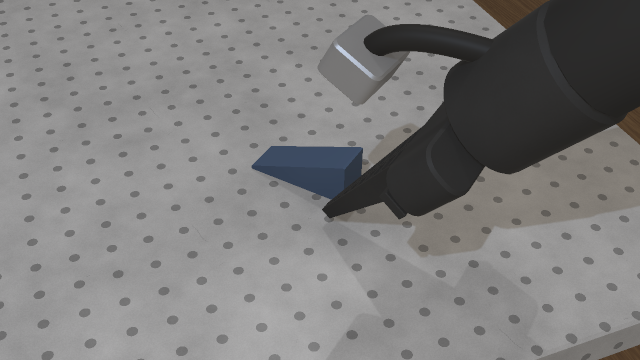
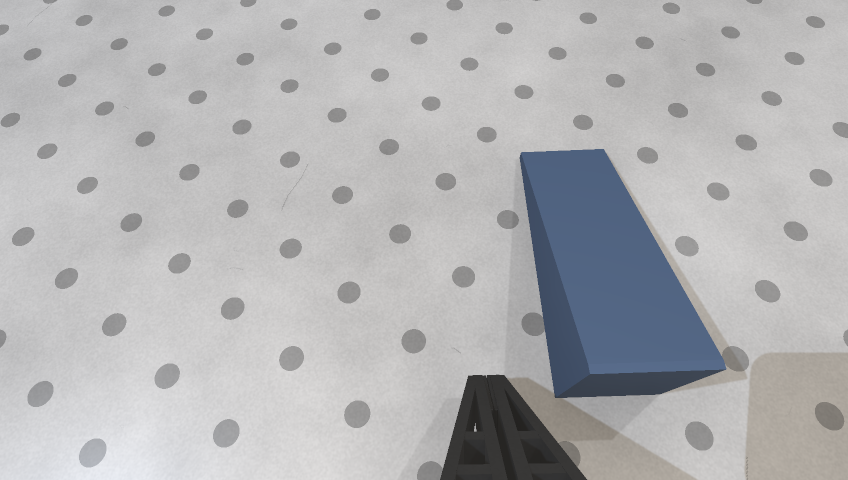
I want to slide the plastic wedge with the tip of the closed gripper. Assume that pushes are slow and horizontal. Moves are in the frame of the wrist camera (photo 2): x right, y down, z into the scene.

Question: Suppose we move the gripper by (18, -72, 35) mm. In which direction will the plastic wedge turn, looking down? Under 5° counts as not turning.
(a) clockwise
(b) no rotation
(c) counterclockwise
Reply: b
